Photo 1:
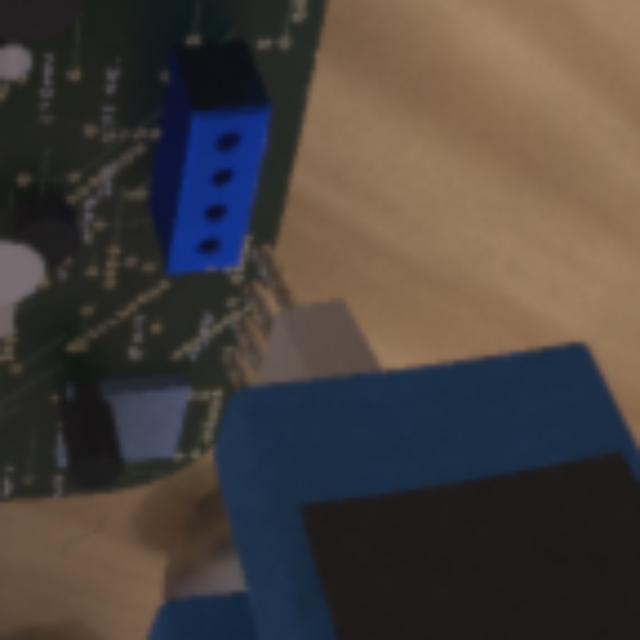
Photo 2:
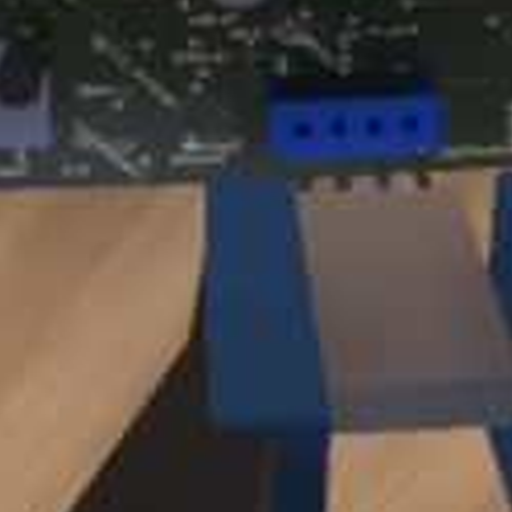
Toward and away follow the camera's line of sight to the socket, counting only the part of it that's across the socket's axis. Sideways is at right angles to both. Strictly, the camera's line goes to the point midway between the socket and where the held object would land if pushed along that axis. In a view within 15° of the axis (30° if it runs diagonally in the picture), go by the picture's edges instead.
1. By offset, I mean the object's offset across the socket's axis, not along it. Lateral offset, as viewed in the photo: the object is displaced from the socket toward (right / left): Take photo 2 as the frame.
Left

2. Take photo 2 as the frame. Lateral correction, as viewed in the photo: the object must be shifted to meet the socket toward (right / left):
Right

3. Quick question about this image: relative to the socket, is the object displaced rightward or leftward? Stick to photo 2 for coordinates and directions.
It's displaced leftward.

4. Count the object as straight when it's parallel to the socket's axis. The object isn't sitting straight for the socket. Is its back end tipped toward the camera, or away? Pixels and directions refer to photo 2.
Away

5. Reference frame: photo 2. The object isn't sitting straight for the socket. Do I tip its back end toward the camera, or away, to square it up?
Toward

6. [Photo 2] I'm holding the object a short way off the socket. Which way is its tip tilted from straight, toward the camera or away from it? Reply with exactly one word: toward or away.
toward
